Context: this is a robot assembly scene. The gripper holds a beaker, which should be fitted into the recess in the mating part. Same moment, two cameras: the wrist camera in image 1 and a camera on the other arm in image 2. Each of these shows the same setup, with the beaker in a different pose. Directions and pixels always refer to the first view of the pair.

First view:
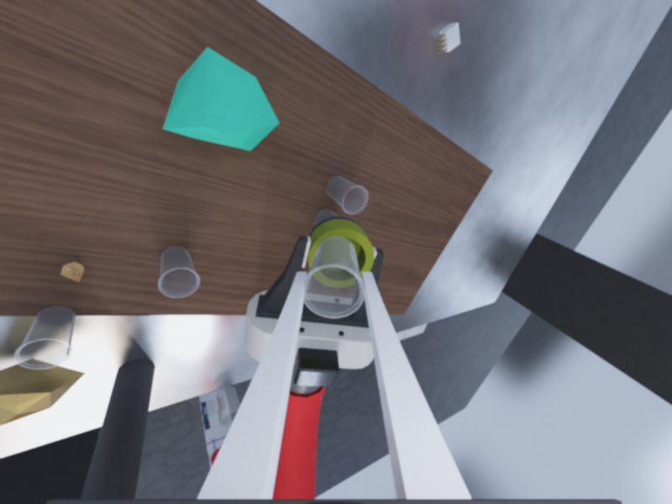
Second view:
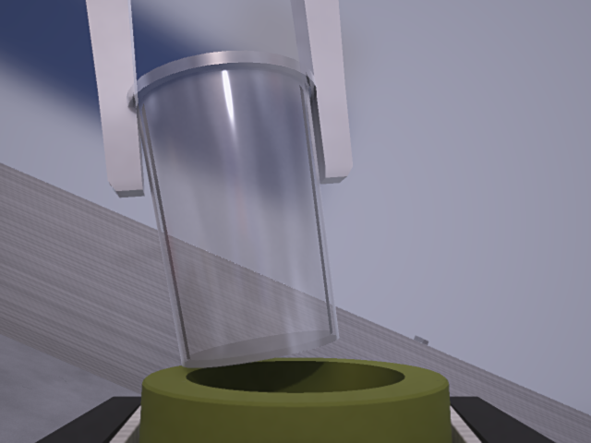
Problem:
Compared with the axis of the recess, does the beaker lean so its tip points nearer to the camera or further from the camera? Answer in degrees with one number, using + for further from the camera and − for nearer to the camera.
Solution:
+3
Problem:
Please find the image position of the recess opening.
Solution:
[341, 260]

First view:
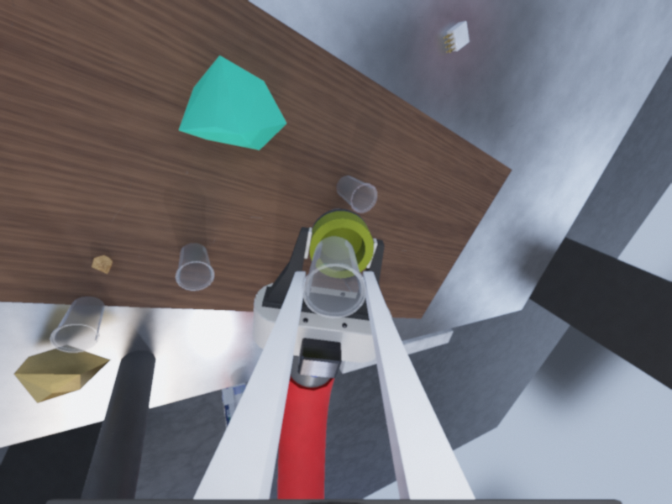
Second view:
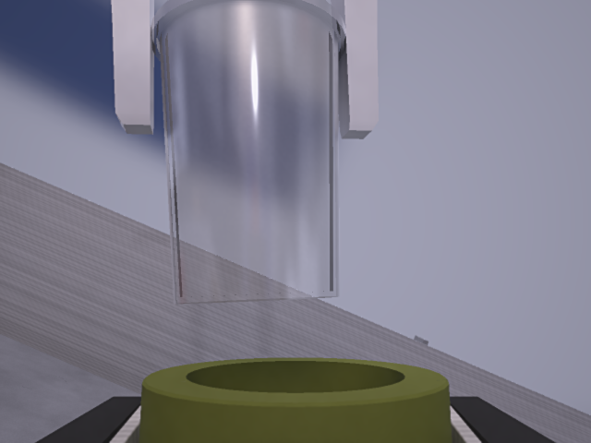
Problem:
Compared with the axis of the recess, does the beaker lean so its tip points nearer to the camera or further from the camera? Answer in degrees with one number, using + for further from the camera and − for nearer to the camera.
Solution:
0
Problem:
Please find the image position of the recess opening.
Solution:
[341, 250]

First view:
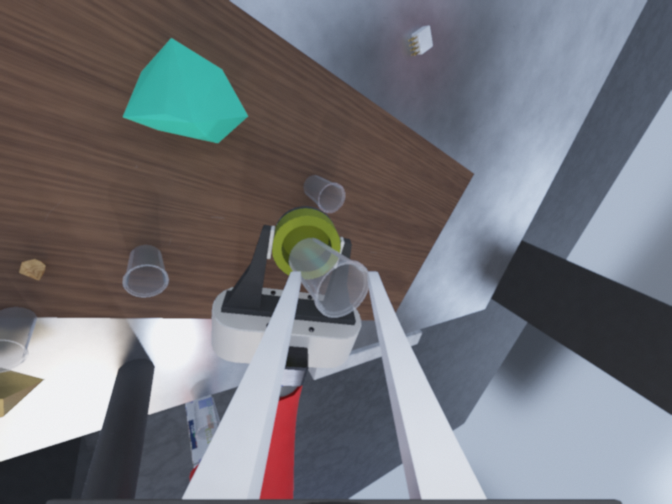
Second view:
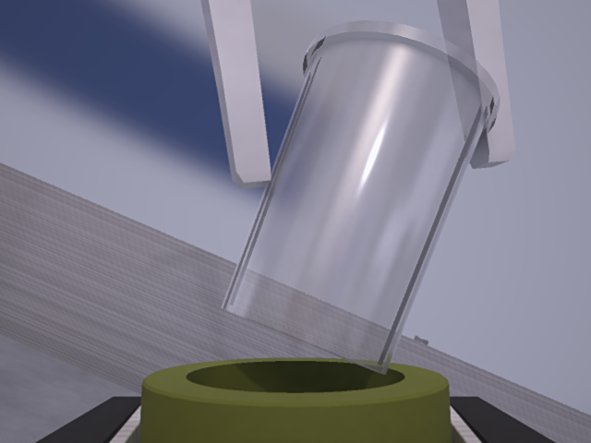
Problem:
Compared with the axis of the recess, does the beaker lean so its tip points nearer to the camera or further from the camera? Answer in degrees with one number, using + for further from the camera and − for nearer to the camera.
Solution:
-4
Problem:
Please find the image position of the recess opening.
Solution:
[307, 249]

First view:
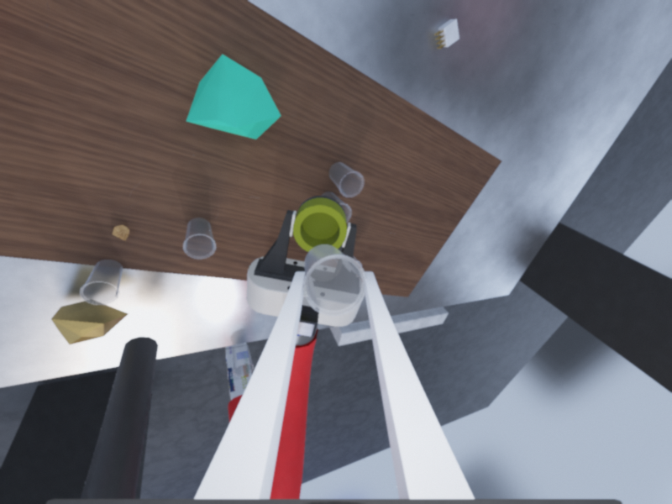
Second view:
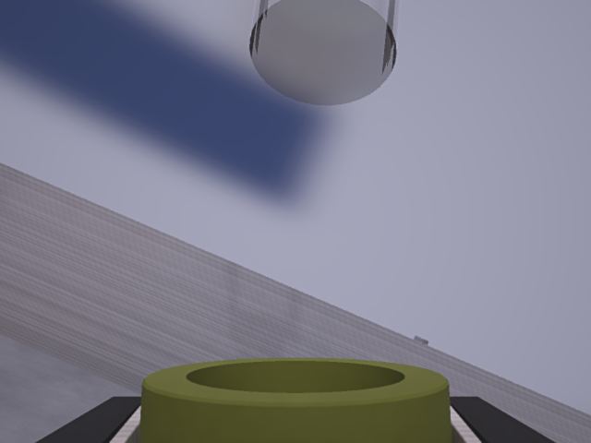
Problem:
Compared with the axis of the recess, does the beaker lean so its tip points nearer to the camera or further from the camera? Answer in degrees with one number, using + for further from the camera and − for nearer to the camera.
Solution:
+17
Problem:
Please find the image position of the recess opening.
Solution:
[320, 231]

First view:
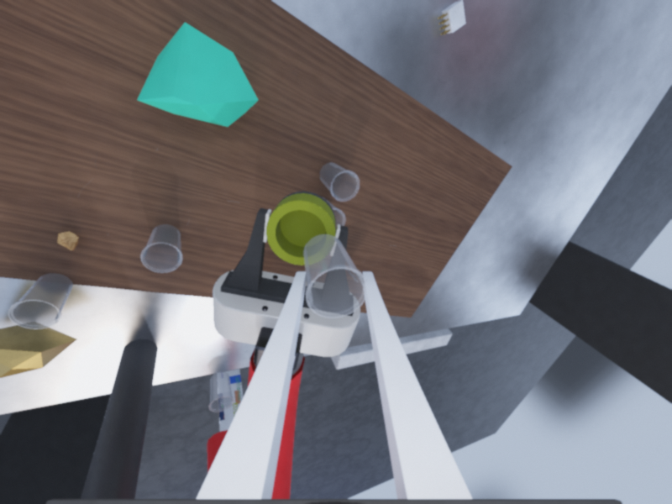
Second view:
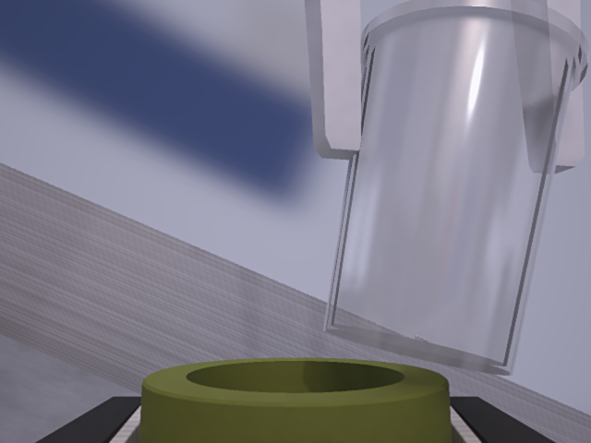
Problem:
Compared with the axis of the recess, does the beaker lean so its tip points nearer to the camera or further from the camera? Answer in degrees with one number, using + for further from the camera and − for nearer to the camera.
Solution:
-2
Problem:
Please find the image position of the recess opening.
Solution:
[300, 234]
